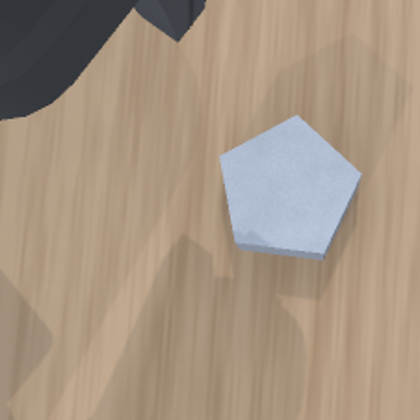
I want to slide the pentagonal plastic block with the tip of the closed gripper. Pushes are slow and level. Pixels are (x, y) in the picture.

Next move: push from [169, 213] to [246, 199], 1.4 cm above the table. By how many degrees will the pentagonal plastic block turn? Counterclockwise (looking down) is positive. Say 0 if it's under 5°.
0
